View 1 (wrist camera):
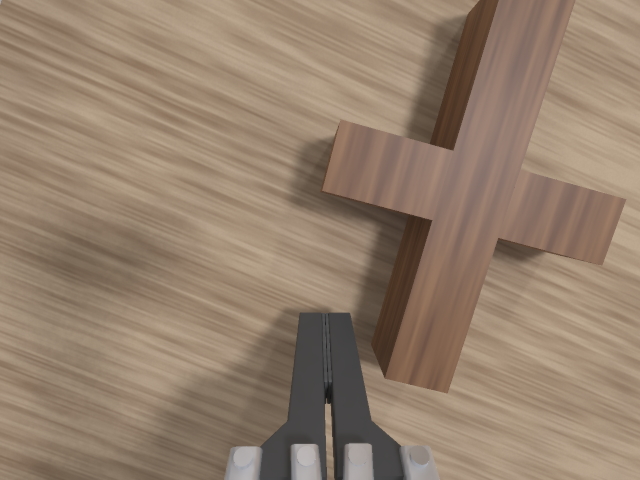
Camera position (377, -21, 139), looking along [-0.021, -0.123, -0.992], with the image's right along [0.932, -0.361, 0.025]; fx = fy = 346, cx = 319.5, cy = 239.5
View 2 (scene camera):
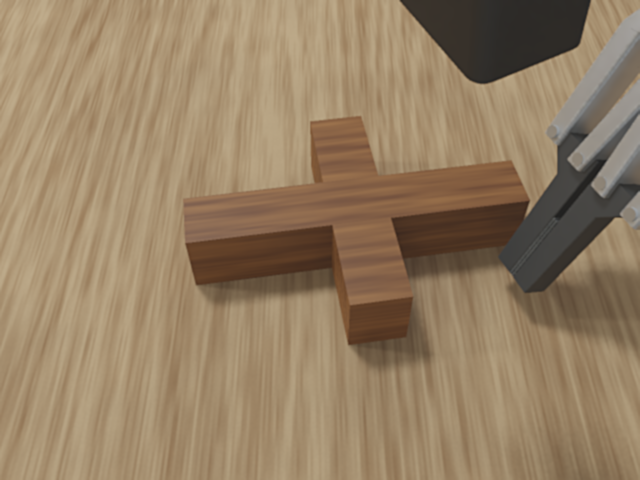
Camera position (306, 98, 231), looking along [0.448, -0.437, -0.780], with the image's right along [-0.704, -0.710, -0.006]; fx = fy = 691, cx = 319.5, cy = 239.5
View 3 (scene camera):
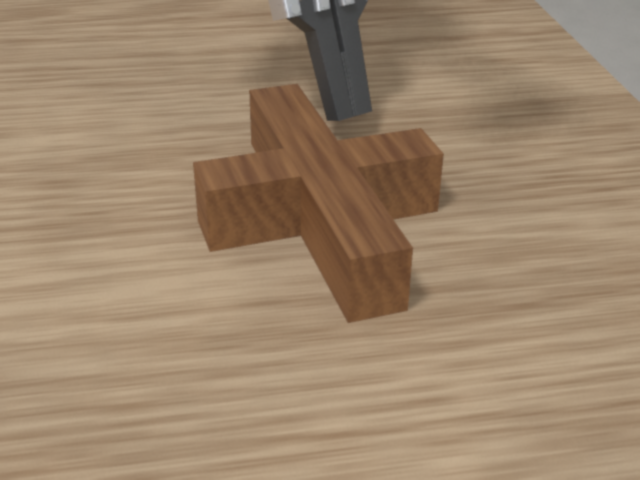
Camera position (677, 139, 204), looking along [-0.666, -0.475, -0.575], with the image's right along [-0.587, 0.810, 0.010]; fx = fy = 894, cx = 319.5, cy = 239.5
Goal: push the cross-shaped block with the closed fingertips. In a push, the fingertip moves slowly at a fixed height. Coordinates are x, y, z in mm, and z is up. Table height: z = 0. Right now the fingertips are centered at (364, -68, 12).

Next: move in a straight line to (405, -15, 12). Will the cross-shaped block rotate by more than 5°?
Yes.

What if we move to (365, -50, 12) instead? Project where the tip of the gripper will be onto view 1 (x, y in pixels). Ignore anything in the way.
(310, 281)

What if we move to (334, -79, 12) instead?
(262, 378)

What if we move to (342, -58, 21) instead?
(256, 329)

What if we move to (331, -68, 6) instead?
(247, 347)
